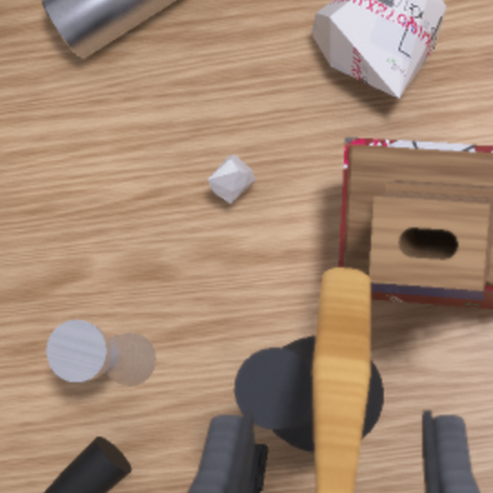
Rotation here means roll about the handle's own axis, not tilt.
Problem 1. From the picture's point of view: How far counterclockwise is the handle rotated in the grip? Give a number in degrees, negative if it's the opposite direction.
-7
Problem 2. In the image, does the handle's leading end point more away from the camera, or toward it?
Away
